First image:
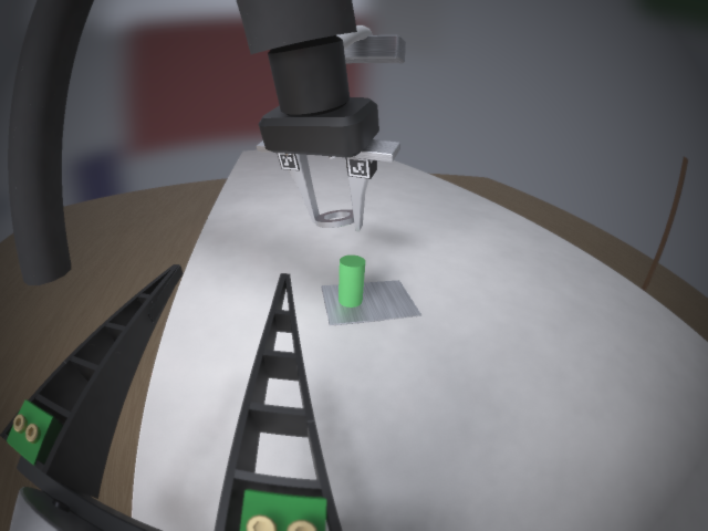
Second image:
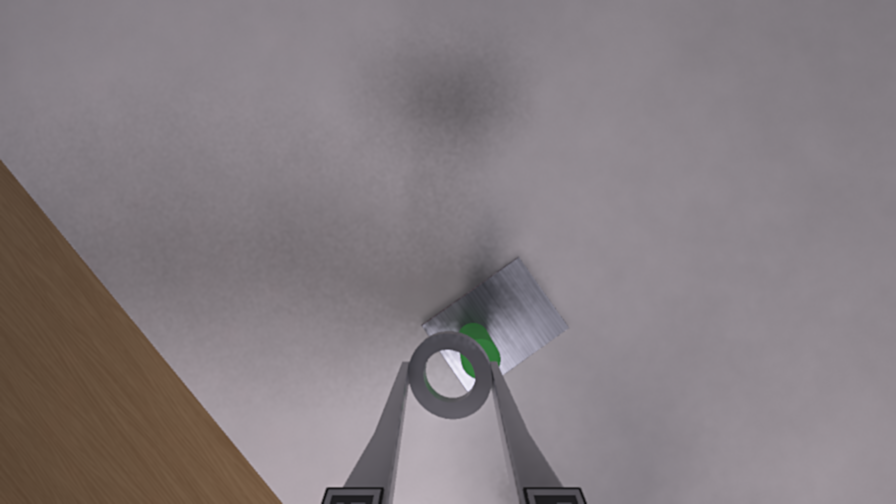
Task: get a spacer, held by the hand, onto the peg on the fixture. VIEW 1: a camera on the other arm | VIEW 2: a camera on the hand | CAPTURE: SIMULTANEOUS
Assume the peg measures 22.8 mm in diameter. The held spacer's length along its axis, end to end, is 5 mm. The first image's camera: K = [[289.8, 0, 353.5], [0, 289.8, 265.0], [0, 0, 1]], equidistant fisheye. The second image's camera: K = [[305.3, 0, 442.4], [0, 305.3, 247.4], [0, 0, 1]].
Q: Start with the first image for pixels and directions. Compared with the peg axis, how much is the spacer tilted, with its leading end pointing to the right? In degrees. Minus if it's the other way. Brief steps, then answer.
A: Leading end at [337, 220]
10 mm back along its center line: [335, 209]
If it were straight, that would be at [337, 209]
The difference has a component of 2.1 px to the left
At about 1.18 px/mm, that's 2.1 / 1.18 = 1.8 mm
Its back end leans asin(1.8 / 10) = 10° that way, so its leading end points to the right
So: 10
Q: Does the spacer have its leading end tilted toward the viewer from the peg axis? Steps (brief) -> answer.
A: If it were straight, the spacer would be seen about 70° from end-on
It's seen about 74° from end-on
Its back end leans 74 - 70 = 4° away from the viewer, so its leading end points toward the viewer
So: Yes
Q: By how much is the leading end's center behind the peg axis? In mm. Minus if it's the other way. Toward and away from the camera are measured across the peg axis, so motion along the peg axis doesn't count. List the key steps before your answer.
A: The first image: leading end at [337, 220], peg at [352, 260]
The second image: leading end at [450, 372], peg at [480, 359]
Let g be the gap along the axis, d the offset away from the first image's camera, and s the offset to the right in the first image
s ≈ -14.4 mm
In the first image it looks 33.5 mm out along the axis: 0.89 g + 0.46 d + 0.02 s = 33.5
In the second image it looks 0.6 mm out along the axis: 0.33 g - 0.94 d - 0.06 s = 0.6
Solving: g = 32.0 mm, d = 11.5 mm
So: 11.5
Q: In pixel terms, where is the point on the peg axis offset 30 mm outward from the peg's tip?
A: [354, 228]
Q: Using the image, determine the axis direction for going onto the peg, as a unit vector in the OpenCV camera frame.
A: [-0.05, 0.88, 0.48]
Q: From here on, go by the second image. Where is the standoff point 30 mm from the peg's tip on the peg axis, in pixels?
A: [488, 381]
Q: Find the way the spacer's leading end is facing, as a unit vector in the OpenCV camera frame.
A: [0.19, 0.02, 0.98]
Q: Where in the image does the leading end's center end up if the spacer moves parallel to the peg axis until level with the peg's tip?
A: [449, 350]
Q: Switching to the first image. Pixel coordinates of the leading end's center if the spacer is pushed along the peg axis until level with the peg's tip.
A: [336, 254]
